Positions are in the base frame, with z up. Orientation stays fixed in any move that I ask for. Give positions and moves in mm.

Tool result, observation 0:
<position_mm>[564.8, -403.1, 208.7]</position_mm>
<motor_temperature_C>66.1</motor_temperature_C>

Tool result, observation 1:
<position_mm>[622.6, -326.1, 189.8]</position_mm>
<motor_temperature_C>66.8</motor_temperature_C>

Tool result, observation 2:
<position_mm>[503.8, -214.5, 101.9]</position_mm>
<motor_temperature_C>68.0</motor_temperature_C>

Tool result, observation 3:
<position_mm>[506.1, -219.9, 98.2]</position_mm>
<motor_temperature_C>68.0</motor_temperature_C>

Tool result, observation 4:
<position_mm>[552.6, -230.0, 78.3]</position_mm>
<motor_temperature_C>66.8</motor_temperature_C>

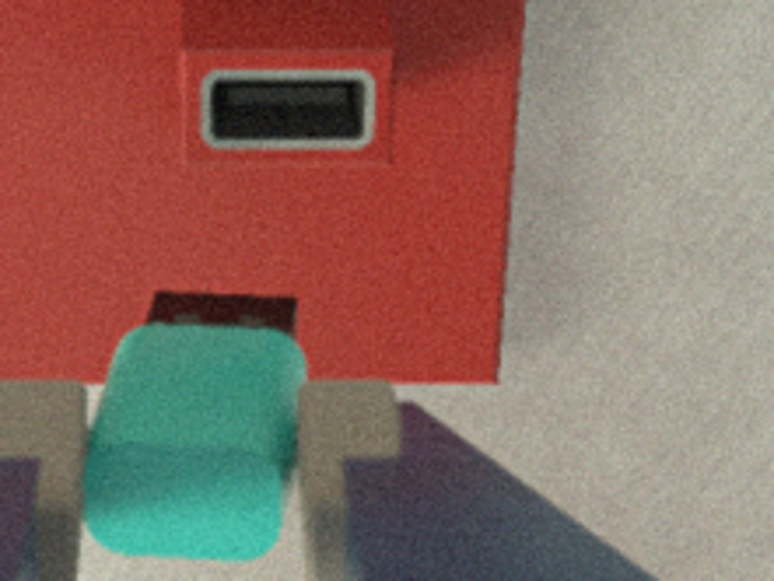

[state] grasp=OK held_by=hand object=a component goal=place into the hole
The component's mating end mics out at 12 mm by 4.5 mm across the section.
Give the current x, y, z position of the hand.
[552.6, -230.0, 78.3]
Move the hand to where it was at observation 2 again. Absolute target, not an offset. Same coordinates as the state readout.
[503.8, -214.5, 101.9]
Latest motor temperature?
66.8 C
